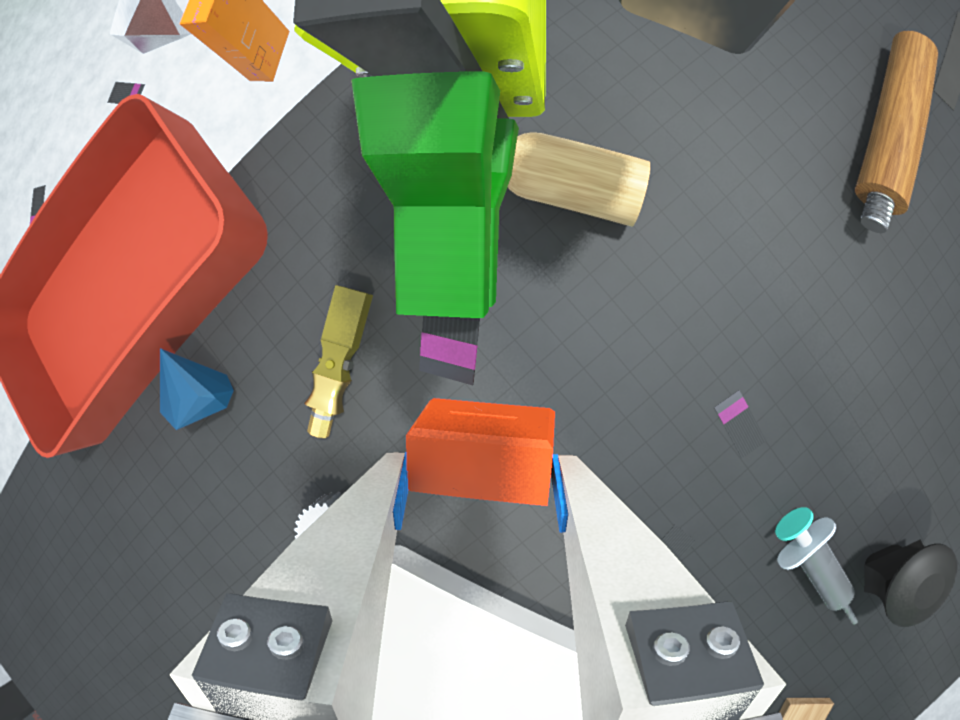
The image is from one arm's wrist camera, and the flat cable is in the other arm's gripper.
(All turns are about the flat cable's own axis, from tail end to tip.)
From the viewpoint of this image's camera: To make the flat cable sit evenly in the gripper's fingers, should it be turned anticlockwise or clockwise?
anticlockwise
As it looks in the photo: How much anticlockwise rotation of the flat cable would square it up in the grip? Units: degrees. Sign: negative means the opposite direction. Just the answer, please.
19
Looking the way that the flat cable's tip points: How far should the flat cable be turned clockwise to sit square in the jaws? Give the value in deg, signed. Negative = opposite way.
-19
